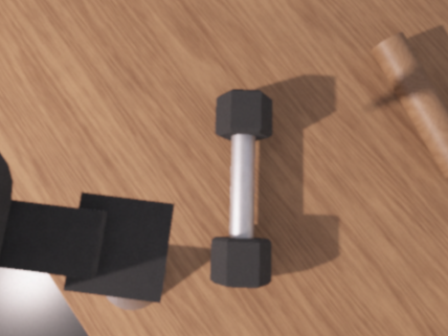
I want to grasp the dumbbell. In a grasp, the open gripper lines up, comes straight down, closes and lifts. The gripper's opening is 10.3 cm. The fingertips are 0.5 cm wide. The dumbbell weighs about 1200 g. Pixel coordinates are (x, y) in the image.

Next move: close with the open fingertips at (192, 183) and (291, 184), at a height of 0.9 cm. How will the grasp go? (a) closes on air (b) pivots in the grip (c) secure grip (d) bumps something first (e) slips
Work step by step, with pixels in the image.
Way in: clear.
The fingers overlap it by 2.8 cm from their tips.
Width at the pads: 2.3 cm
Once gripped, the pads press on it head-on.
Weight: about 1200 g
Center of mass: (242, 186), 0.4 cm horizontally from the middle of where it's gripped
The pads can hold that.
Answer: c
